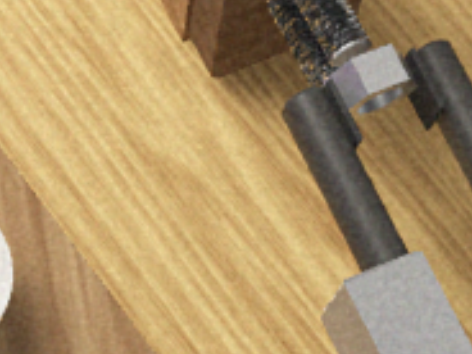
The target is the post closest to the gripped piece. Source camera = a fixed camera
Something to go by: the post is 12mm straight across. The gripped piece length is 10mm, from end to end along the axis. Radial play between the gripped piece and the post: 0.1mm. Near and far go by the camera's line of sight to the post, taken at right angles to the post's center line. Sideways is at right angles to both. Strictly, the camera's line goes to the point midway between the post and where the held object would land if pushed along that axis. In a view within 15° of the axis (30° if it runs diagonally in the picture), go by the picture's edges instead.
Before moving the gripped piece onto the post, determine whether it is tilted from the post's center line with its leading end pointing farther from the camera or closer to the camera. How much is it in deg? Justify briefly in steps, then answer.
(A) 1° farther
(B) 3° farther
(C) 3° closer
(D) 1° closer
Leading end at [361, 65]
10 mm back along its center line: [379, 100]
If it were straight, that would be at [380, 99]
The difference has a component of 0.8 px farther from the camera
At about 1.26 px/mm, that's 0.8 / 1.26 = 0.6 mm
Its tail end leans asin(0.6 / 10) = 3° that way, so its leading end points closer to the camera
Answer: C
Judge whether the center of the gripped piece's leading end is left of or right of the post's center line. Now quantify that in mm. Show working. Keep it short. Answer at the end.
Leading end at [361, 65], post at [351, 54]
Gap along the axis ≈ 3.7 mm
Pushed straight on, it lands at [354, 53]
Its miss has a component of 3.1 px right
Scale that way ≈ 4.08 px/mm
Offset = 3.1 / 4.08 = 0.8 mm
Answer: 0.8 mm right
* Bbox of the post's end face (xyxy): [330, 41, 372, 67]
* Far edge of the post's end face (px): [355, 61]
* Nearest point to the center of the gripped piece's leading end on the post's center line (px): [358, 66]
